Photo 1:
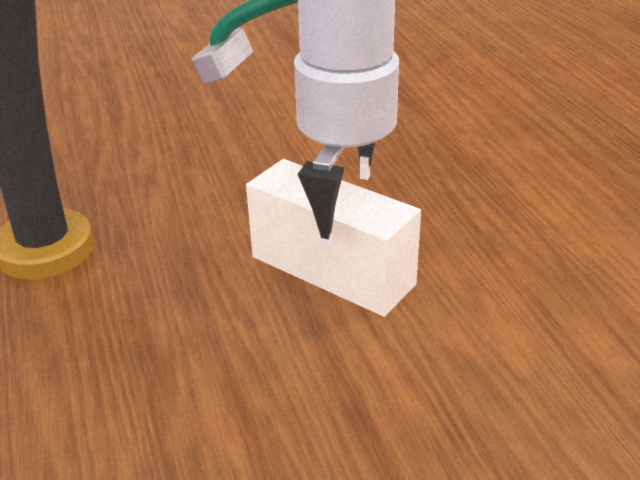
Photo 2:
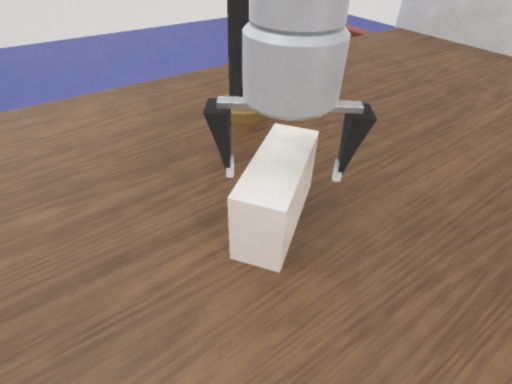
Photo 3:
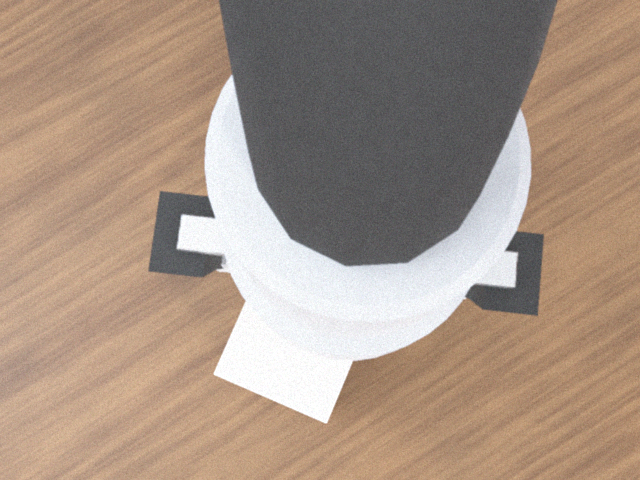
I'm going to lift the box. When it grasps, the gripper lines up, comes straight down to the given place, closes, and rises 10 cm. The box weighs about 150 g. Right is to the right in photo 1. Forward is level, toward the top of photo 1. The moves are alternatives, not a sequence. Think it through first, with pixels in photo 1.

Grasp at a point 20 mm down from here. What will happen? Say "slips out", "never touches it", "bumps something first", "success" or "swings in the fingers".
Open fingertips: (328, 260) and (363, 198)
Their height above the table: 48 mm
Way in: clear.
The fingers overlap it by 32 mm from their tips.
Width at the pads: 54 mm
Once gripped, the pads press on it about 15° from head-on.
Weight: about 150 g
Center of mass: (331, 234), 13 mm horizontally from the middle of where it's gripped
The pads can hold that.
Answer: success

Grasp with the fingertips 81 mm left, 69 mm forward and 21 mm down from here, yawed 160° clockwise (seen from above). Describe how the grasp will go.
Open fingertips: (261, 160) and (255, 217)
Their height above the table: 46 mm
Way in: a finger hits the box at (256, 188).
Answer: A finger hits the box on the way in.

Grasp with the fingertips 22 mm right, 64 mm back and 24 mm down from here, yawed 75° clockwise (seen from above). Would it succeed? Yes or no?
Open fingertips: (315, 275) and (437, 279)
Their height above the table: 43 mm
Way in: clear.
The fingers overlap it by 37 mm from their tips.
They meet a corner or a slope.
That's too steep for friction to hold.
Answer: No
